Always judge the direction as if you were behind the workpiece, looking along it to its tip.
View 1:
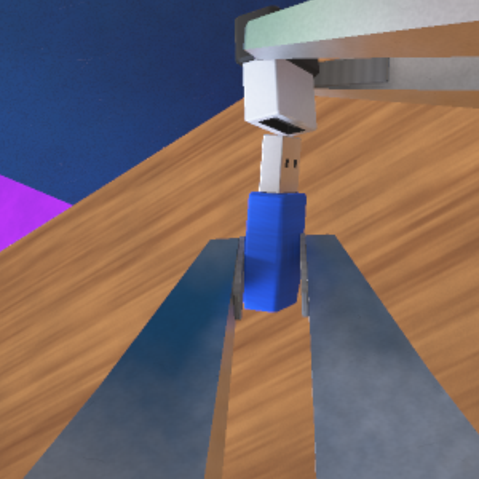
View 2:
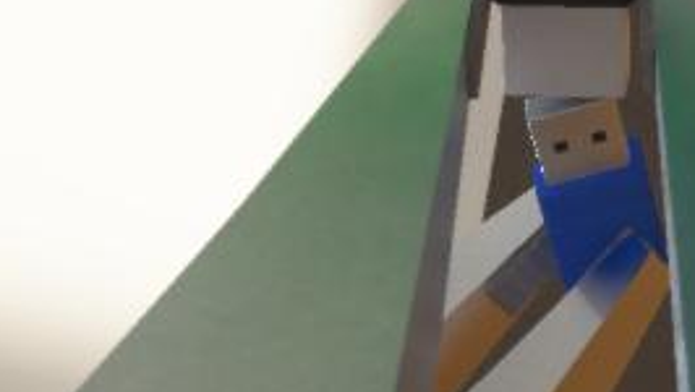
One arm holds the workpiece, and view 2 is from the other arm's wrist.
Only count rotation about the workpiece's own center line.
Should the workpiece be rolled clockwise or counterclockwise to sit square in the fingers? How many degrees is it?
Clockwise, 19°
